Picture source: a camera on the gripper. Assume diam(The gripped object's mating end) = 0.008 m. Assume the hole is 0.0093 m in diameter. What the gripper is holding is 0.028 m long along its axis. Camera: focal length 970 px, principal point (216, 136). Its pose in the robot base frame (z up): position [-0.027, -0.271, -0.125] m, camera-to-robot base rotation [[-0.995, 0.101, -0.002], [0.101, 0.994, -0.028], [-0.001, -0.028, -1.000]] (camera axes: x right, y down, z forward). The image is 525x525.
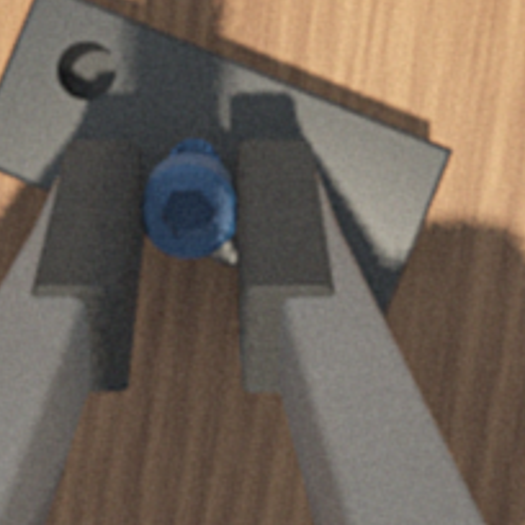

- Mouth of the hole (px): (86, 70)
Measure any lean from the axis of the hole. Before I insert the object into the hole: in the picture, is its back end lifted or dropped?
Dropped
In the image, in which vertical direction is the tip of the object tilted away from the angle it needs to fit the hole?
Up
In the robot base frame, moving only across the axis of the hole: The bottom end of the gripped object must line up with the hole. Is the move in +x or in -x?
+x
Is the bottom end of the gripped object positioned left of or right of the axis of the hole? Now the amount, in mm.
Right, 17 mm
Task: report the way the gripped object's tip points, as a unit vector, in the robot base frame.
[-0.02, -0.23, -0.97]
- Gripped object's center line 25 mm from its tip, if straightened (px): (189, 162)
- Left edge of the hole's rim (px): (56, 70)
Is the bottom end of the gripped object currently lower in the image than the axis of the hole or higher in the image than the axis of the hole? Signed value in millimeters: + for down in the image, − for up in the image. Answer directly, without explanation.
14
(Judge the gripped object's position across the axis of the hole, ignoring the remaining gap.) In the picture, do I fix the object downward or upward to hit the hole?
Fix it upward in the picture.
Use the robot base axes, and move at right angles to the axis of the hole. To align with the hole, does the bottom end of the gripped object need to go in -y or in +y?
-y
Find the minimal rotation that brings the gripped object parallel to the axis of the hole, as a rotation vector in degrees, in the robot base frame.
[13, -1, 0]
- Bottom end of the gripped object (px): (194, 162)
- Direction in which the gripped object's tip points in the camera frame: [0.00, -0.20, 0.98]
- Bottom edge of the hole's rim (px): (86, 100)
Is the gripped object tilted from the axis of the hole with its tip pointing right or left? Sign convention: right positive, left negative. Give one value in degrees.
0
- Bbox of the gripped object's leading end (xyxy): [168, 138, 219, 187]
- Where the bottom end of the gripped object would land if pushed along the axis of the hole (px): (194, 162)
